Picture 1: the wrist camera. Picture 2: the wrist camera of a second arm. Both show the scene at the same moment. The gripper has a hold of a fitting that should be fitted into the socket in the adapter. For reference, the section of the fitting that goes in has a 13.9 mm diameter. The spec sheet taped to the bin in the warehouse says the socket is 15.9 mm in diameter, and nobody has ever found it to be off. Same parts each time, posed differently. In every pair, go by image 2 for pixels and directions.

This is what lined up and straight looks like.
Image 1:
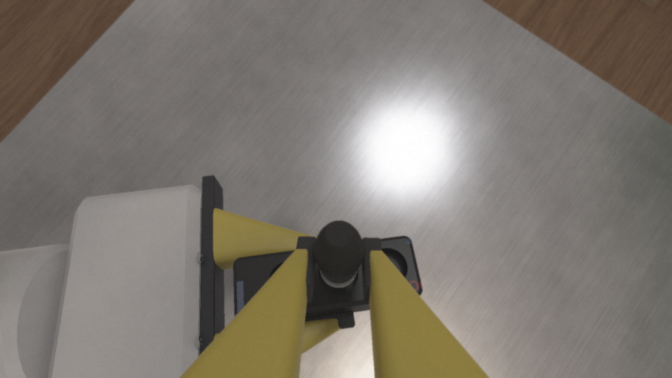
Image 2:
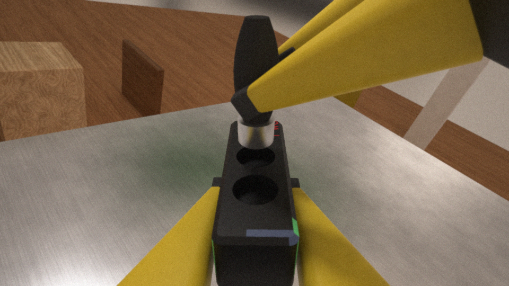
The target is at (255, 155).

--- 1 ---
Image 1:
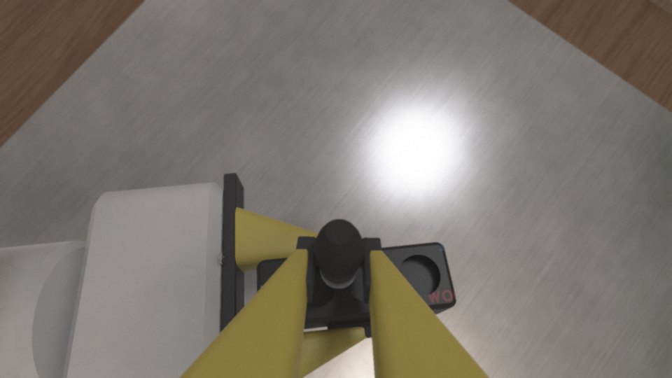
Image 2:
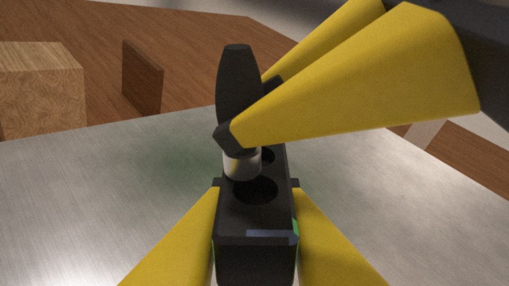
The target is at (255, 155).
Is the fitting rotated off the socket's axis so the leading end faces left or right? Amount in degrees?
1° right
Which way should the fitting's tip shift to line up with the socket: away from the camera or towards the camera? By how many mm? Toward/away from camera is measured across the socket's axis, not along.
10.5 mm away
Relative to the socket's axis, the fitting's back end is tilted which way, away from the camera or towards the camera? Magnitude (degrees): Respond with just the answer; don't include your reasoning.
0°
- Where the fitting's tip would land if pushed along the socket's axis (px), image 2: (242, 171)
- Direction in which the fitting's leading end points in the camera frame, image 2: [0.01, 0.85, 0.52]
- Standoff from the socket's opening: 0.9 mm

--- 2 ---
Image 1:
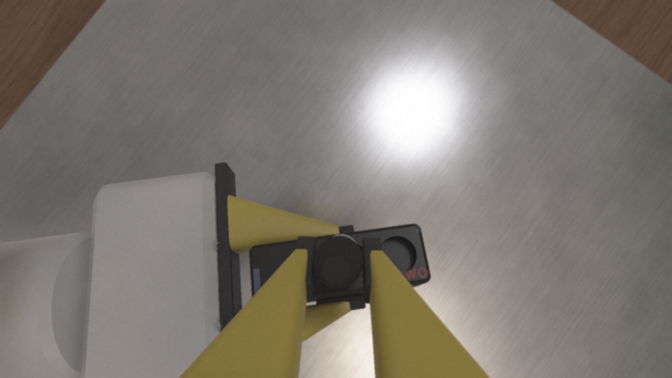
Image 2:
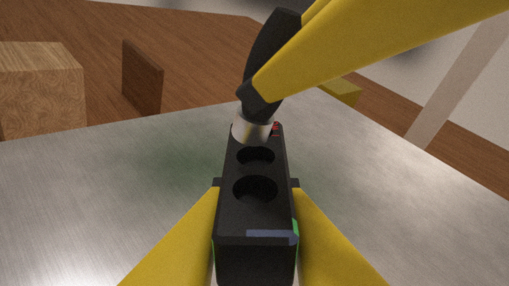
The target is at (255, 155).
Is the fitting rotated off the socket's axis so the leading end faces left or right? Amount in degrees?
15° left
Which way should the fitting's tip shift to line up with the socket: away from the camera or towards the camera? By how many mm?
3.3 mm away
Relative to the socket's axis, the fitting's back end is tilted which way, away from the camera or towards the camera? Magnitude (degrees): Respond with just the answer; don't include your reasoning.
4° towards
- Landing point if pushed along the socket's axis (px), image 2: (249, 160)
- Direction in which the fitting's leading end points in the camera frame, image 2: [-0.27, 0.78, 0.57]
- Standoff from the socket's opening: 11.5 mm

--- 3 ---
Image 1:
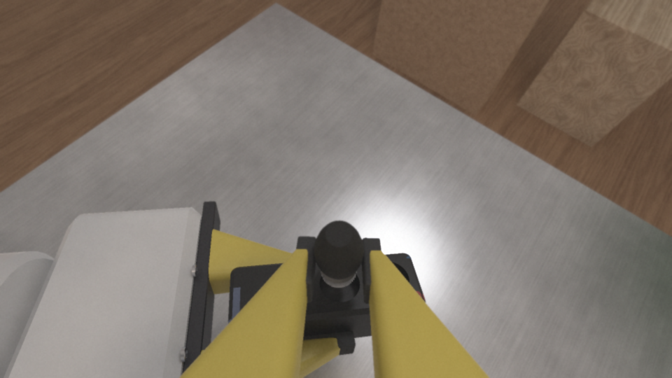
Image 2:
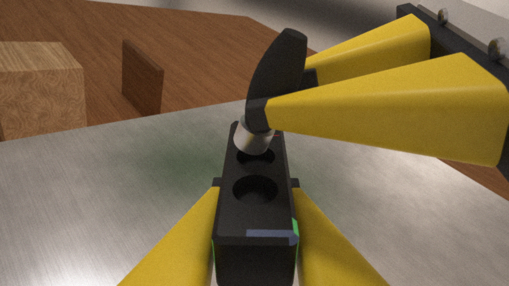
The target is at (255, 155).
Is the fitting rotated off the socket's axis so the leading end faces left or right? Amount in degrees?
18° left
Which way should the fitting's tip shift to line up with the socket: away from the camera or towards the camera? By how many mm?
0.6 mm away
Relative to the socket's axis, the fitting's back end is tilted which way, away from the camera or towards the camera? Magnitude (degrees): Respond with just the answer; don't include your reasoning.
7° towards
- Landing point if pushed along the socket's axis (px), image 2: (250, 156)
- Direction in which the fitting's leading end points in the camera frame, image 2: [-0.32, 0.74, 0.59]
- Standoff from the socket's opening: 6.3 mm

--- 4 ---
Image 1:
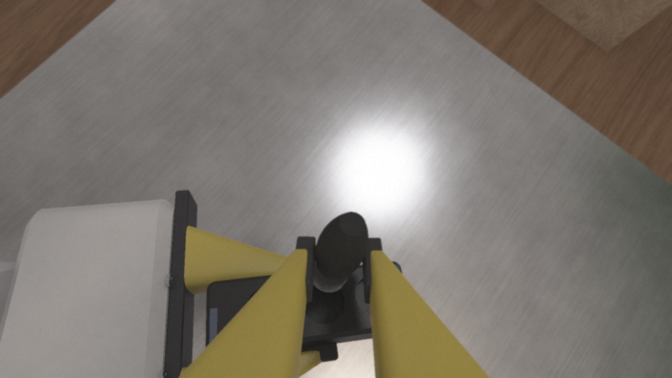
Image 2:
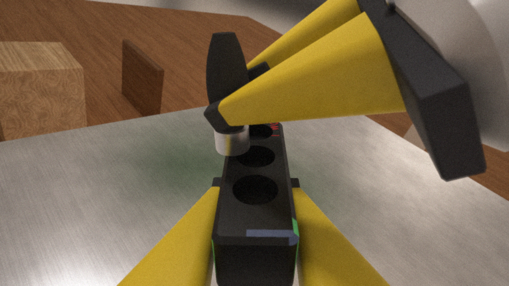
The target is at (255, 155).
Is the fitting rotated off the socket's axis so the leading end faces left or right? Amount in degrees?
2° right
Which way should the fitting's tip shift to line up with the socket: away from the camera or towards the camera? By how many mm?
3.5 mm towards
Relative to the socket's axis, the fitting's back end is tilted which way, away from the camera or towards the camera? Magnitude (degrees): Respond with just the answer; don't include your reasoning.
6° away
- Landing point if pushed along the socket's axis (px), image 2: (233, 151)
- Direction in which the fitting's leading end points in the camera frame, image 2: [0.04, 0.90, 0.44]
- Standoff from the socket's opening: 1.5 mm

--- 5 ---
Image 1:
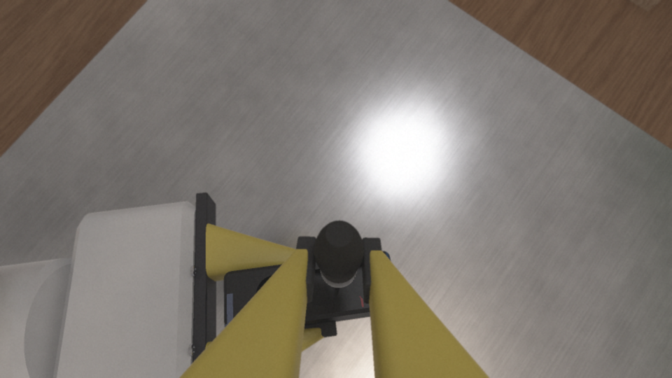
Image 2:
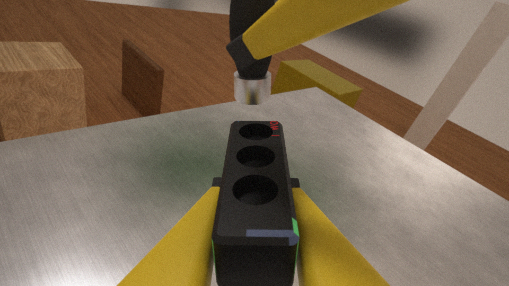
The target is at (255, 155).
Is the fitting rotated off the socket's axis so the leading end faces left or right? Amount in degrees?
0°
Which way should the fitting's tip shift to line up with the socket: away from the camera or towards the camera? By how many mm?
7.8 mm towards
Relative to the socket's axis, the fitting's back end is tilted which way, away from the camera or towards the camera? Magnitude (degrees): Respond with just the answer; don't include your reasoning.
0°
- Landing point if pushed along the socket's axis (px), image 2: (252, 145)
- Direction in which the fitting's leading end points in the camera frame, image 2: [-0.01, 0.85, 0.53]
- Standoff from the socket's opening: 21.9 mm
